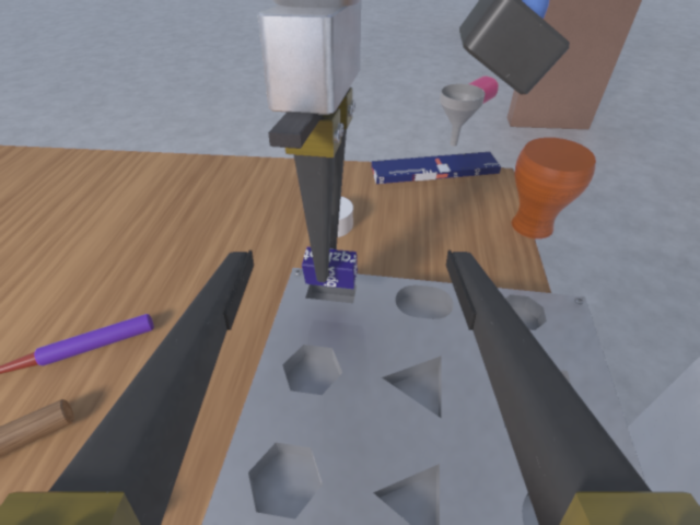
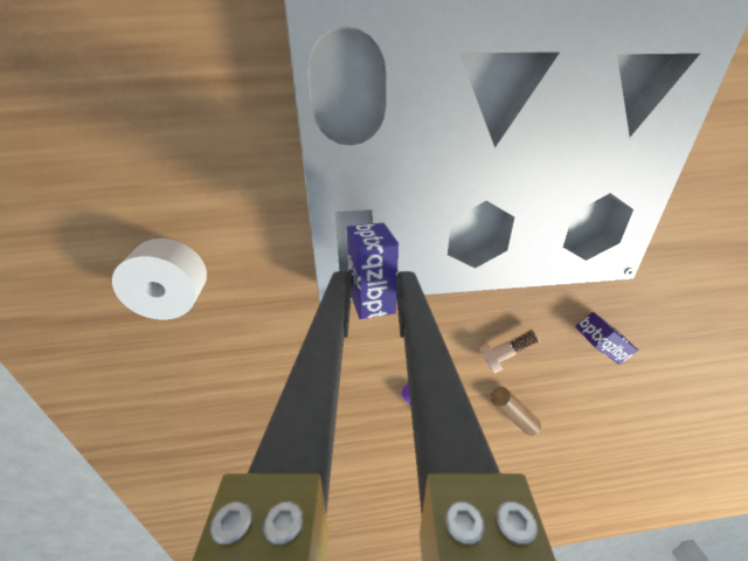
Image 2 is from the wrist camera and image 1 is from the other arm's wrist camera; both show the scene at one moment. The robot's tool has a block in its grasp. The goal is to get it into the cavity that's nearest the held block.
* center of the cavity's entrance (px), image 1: [331, 291]

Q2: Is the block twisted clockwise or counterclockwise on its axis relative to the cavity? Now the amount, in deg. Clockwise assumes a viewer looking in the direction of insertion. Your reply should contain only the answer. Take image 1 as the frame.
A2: clockwise, 1 degree
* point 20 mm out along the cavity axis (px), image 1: [329, 271]
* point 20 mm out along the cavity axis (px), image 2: [358, 265]
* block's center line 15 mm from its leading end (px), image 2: [374, 276]
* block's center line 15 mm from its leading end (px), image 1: [330, 263]
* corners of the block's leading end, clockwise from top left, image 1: [311, 266], [356, 271], [352, 288], [306, 283]
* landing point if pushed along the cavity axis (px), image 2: [361, 240]

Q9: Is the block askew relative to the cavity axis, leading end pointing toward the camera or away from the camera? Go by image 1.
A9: away

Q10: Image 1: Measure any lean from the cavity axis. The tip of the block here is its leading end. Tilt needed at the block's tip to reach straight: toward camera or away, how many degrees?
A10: Toward, 7°
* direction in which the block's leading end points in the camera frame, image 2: [-0.25, -0.51, 0.82]

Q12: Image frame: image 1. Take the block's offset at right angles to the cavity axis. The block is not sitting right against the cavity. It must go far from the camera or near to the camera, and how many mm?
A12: Far from the camera, by 3 mm.
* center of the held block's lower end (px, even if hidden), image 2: [365, 258]
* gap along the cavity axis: 17 mm
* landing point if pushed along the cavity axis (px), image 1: [332, 295]
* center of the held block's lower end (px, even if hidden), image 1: [331, 277]
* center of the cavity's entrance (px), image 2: [355, 244]

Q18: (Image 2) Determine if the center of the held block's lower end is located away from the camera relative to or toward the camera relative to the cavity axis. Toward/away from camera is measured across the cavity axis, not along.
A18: toward
